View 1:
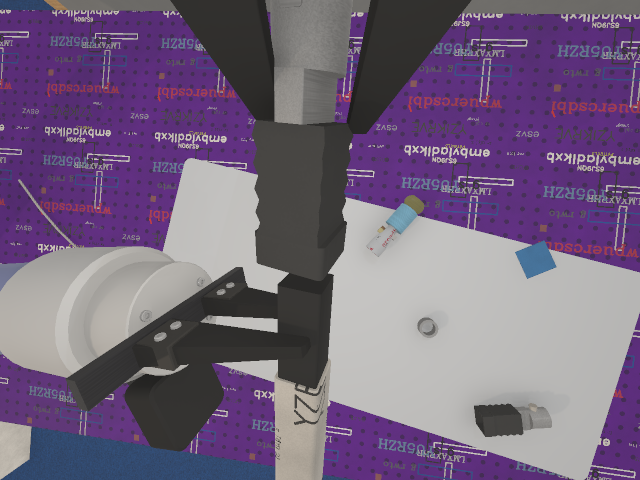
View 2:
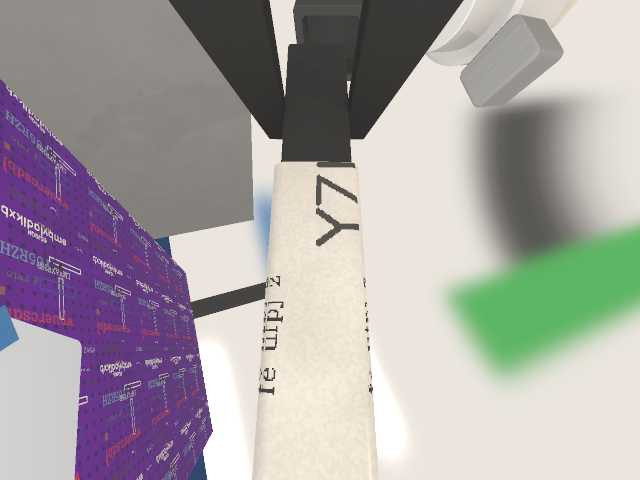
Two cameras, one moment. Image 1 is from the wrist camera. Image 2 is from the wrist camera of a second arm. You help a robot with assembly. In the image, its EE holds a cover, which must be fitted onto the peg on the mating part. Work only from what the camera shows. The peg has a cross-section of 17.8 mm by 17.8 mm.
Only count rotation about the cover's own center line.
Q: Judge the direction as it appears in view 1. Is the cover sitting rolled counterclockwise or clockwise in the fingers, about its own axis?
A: Clockwise
